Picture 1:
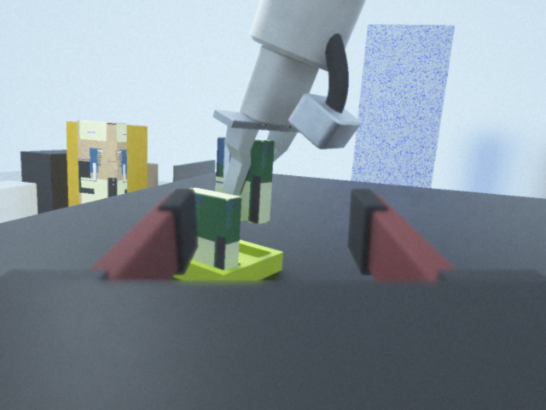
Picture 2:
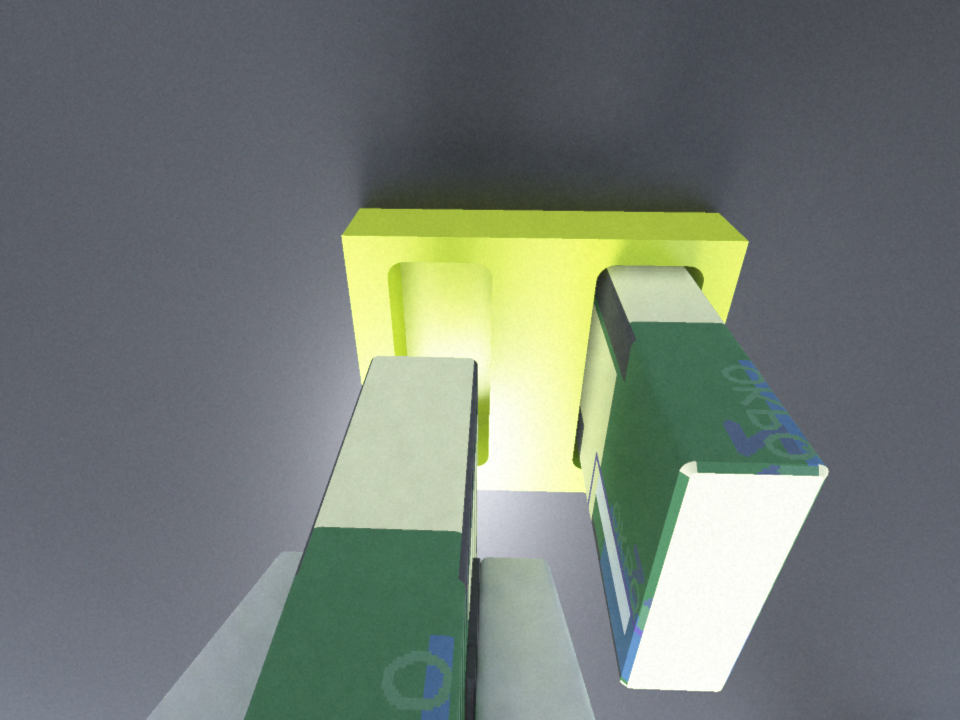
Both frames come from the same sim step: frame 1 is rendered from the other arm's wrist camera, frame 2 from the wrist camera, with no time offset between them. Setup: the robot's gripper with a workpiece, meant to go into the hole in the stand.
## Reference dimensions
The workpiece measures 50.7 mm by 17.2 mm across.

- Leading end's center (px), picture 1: [241, 218]
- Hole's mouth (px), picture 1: [241, 248]
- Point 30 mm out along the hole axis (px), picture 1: [243, 215]
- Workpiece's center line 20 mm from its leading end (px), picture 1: [242, 195]
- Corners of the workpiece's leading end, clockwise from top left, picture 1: [215, 214], [226, 212], [268, 221], [258, 224]
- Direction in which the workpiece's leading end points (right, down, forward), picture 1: [-0.06, 0.98, 0.18]
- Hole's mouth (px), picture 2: [443, 376]
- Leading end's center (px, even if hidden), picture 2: [431, 468]
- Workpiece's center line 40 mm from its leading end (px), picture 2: [397, 698]
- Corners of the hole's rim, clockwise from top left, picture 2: [385, 261], [493, 263], [488, 467], [404, 465]
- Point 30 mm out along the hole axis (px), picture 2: [429, 472]
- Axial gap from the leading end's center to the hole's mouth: 27.2 mm
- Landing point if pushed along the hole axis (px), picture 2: [443, 383]
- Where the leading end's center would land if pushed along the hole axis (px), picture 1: [239, 247]
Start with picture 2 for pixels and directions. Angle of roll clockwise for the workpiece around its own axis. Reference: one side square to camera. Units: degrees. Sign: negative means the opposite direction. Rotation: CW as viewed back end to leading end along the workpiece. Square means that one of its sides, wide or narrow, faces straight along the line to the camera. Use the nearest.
-8
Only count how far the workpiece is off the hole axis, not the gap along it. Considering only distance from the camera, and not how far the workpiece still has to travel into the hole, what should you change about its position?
Move it closer to the camera
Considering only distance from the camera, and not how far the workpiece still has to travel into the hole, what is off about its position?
It is too far from the camera
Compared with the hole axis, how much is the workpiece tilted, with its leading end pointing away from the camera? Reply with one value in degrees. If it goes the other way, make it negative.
-1
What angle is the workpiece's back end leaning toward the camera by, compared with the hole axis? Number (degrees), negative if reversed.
-1
